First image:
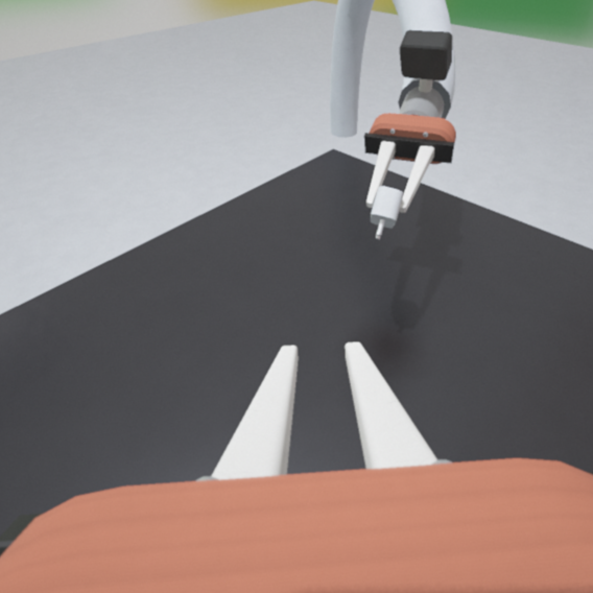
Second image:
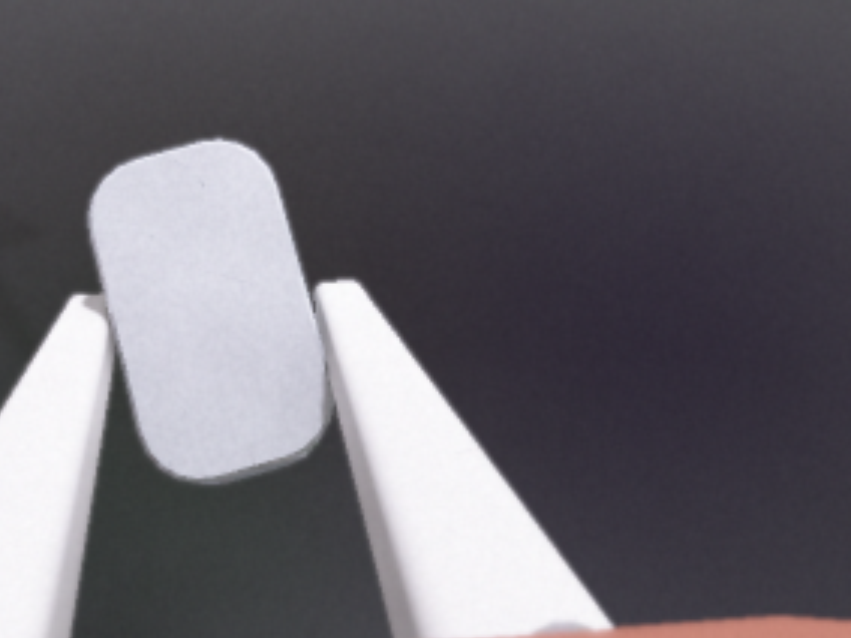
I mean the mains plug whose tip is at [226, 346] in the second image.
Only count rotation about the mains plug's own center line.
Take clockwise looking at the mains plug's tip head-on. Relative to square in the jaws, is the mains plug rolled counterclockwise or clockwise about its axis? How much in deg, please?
Clockwise, 12°
